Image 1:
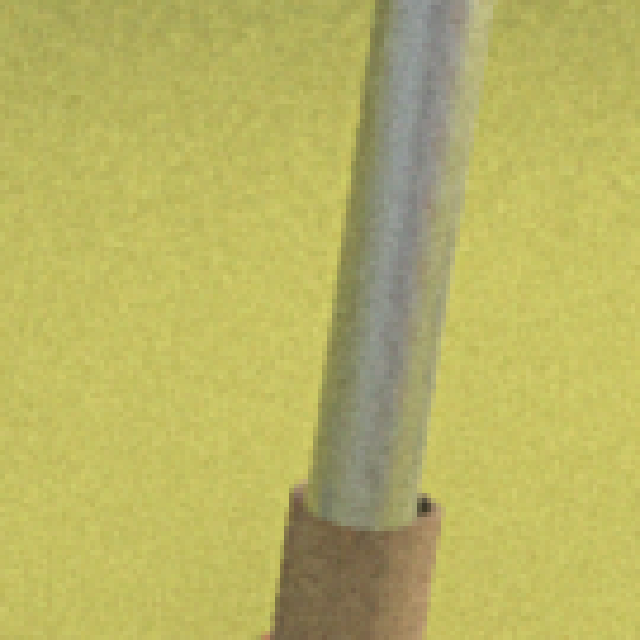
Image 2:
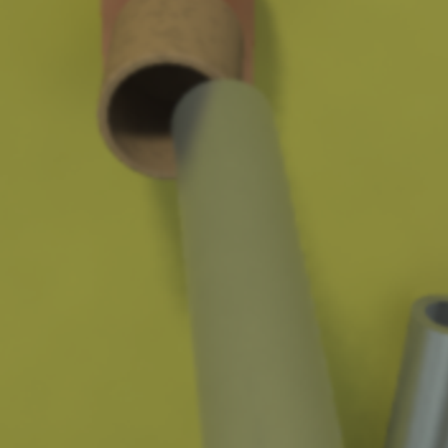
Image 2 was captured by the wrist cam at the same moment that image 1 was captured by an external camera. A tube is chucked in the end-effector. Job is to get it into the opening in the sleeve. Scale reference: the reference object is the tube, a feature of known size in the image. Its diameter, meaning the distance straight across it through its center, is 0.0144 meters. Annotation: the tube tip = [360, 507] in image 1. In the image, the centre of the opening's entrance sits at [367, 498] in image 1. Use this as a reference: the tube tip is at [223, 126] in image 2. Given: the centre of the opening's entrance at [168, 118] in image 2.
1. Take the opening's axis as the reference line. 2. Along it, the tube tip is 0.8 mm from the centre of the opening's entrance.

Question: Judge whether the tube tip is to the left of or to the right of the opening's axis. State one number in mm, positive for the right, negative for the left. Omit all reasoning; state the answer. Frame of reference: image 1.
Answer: -0.7

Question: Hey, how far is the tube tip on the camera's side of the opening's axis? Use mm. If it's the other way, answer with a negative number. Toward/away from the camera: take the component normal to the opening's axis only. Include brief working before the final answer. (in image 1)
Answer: Image 1: leading end at [360, 507], opening at [367, 498]
Image 2: leading end at [223, 126], opening at [168, 118]
Let g be the gap along the axis, d the offset away from image 1's camera, and s the offset to the right in image 1
s ≈ -0.7 mm
In image 1 it looks -1.4 mm out along the axis: 0.96 g + 0.29 d = -1.4
In image 2 it looks 7.7 mm across the axis (right is positive): -0.99 d - 0.14 s = 7.7
Solving: g = 0.9 mm, d = -7.7 mm
=> 7.7

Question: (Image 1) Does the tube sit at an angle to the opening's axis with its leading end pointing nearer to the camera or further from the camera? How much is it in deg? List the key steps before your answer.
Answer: If it were straight, the tube would be seen about 73° from end-on
It's seen about 68° from end-on
Its rear end leans 73 - 68 = 5° nearer to the camera, so its leading end points further from the camera
=> further, 5°
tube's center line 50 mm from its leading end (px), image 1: [413, 145]
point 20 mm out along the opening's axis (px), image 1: [387, 354]
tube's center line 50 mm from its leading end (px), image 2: [253, 325]
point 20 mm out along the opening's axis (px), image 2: [160, 189]
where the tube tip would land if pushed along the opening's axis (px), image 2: [223, 123]
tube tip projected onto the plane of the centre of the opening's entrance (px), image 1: [359, 513]
